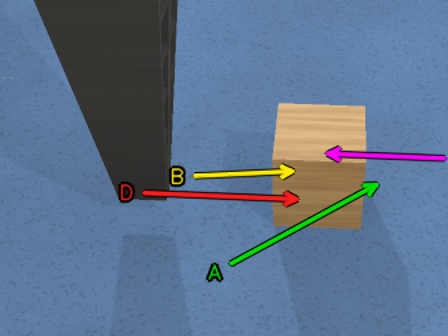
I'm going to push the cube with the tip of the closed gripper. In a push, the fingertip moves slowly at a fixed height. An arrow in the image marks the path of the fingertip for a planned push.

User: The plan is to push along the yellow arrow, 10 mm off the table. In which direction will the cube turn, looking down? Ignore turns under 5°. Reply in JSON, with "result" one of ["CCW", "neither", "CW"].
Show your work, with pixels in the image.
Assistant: The push goes from (195, 175) to (292, 171).
In the image, it goes mostly right.
The center of mass is at (319, 165). Projected to the push's height, it's at (319, 170).
The push's line passes through the center of mass.
Pushing right, through the center of mass, slides it with almost no turn.
Answer: {"result": "neither"}
